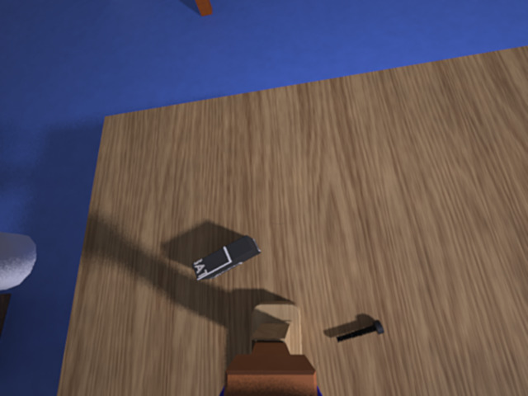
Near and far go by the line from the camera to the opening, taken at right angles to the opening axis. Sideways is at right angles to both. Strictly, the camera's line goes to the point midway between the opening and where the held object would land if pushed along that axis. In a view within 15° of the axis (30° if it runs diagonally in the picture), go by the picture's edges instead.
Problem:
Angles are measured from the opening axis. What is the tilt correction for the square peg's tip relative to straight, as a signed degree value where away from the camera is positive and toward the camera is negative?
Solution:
-11°
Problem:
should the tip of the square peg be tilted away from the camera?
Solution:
no
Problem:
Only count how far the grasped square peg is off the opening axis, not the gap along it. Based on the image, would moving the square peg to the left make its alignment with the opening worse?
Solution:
No
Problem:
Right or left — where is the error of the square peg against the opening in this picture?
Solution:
Right
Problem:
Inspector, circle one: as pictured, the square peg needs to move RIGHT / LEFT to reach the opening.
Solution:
Left
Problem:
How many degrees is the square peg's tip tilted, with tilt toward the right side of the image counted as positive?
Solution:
-4°
